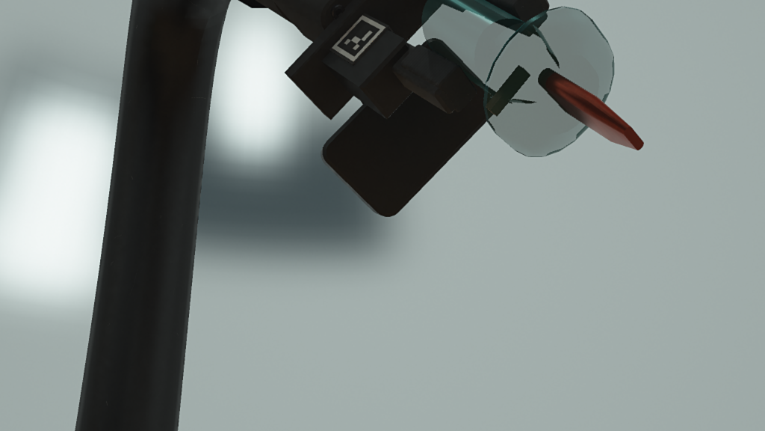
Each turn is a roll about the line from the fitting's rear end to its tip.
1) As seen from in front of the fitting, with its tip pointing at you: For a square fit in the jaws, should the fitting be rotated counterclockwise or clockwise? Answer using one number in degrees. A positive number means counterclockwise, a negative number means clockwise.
-10

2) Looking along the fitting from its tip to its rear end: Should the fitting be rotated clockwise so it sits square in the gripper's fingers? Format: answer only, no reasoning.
yes
